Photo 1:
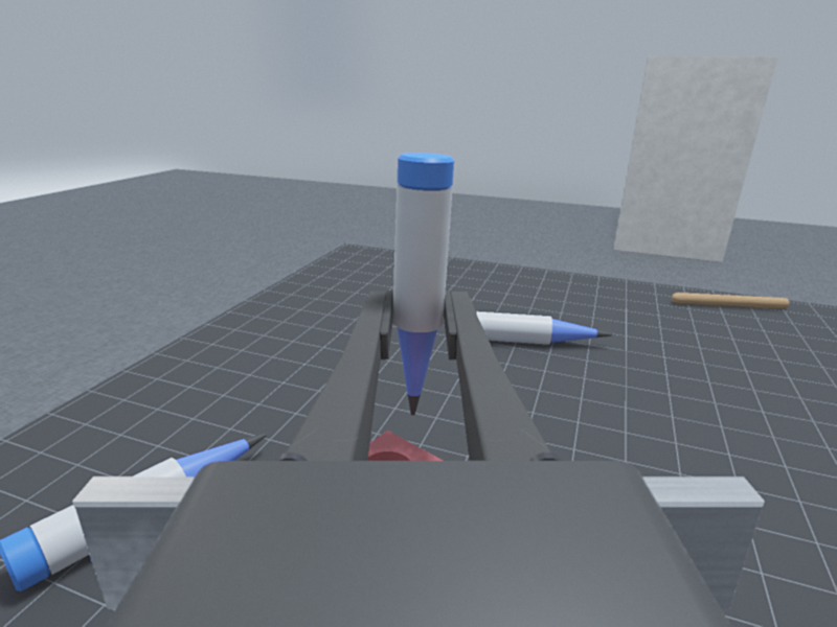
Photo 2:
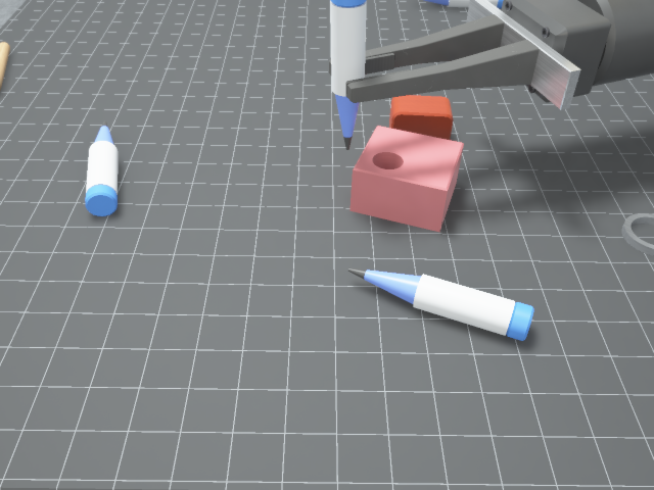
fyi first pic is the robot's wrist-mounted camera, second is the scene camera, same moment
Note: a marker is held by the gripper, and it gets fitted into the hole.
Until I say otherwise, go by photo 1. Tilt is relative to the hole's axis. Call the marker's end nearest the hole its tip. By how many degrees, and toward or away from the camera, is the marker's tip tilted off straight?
2 degrees, toward the camera.

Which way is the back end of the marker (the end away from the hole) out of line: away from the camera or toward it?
Away from the camera

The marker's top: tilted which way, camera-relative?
Away from the camera.

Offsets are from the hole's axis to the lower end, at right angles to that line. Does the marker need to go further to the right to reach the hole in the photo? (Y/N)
N

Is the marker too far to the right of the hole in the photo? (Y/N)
Y

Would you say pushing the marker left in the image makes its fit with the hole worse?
No

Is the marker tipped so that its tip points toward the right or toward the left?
Its tip points toward the left.

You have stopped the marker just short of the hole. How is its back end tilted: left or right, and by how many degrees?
Right, 2°

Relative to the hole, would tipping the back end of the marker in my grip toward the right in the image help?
No

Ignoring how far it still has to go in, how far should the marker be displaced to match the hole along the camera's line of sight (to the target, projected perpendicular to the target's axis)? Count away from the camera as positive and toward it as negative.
-20.3 mm
